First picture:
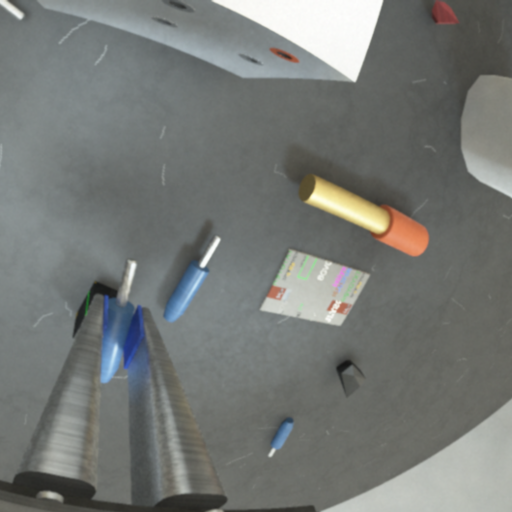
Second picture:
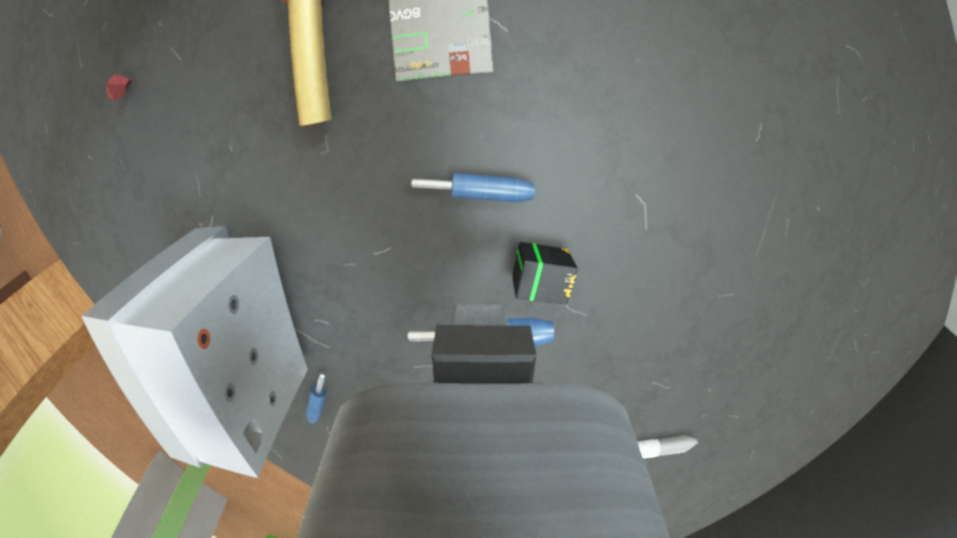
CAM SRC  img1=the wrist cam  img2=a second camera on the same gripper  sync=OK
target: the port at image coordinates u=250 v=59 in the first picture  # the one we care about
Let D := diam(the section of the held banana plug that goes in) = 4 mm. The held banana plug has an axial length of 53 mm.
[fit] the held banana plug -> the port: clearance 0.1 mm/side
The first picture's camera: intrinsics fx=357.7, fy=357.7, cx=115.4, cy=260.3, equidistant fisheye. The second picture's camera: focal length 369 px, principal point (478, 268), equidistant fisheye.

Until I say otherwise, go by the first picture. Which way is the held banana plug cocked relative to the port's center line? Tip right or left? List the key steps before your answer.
Tip at (132, 259)
50 mm back along its center line: (103, 372)
If it were straight, that would be at (89, 361)
The difference has a component of 17.0 px right
At about 2.46 px/mm, that's 17.0 / 2.46 = 6.9 mm
Its back end leans asin(6.9 / 50) = 8° that way, so its tip points left
=> left
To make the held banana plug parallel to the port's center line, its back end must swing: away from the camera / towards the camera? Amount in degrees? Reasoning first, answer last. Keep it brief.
Tip at (132, 259)
50 mm back along its center line: (103, 372)
If it were straight, that would be at (89, 361)
The difference has a component of 5.1 px towards the camera
At about 1.66 px/mm, that's 5.1 / 1.66 = 3.1 mm
Its back end leans asin(3.1 / 50) = 4° that way, so its tip points away from the camera
=> away, 4 deg
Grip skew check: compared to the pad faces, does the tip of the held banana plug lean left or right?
left
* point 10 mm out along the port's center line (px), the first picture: (239, 88)
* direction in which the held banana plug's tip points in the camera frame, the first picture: [0.21, -0.90, -0.37]
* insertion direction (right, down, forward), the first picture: [0.32, -0.84, -0.44]
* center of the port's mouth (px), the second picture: (233, 304)
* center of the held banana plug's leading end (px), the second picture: (408, 335)
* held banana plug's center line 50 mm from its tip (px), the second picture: (545, 331)
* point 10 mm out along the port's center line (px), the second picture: (252, 305)
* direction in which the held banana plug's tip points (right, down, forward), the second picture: [-0.99, 0.05, 0.13]
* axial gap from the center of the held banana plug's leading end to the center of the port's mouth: 74.5 mm
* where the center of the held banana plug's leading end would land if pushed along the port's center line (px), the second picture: (241, 326)
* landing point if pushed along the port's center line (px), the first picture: (218, 44)
